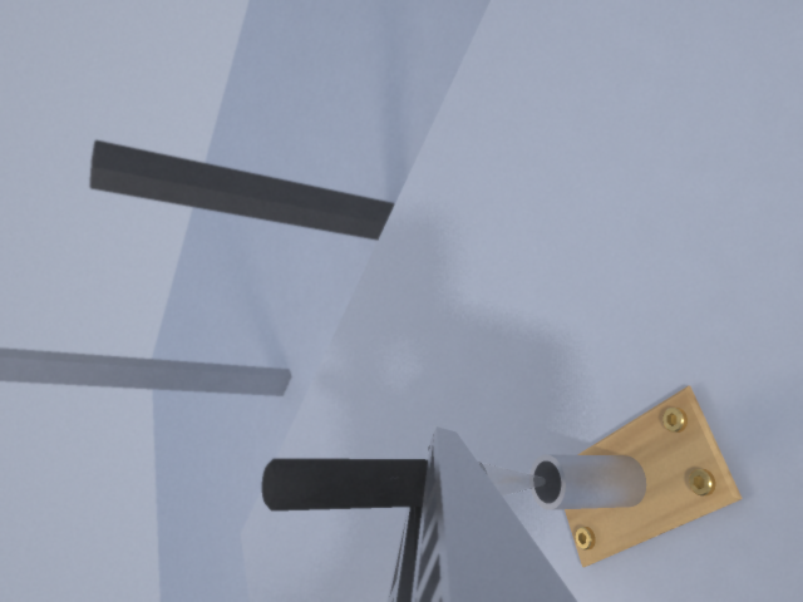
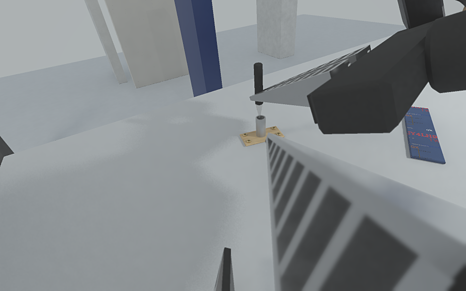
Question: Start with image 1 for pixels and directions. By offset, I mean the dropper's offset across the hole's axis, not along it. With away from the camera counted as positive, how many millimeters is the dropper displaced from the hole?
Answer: 1.2 mm
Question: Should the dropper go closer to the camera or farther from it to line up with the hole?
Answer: Closer
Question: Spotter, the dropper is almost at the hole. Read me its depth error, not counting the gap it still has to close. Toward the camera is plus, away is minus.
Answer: -1.2 mm
